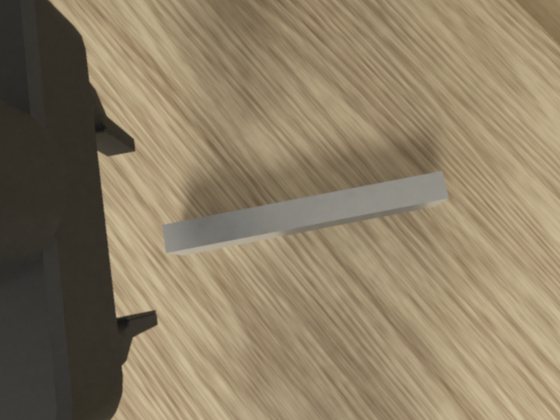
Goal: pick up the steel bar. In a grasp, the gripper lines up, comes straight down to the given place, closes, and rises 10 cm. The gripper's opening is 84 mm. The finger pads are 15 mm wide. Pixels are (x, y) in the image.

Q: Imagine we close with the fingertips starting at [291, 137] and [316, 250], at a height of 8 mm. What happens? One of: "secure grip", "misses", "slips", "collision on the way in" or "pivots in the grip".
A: secure grip
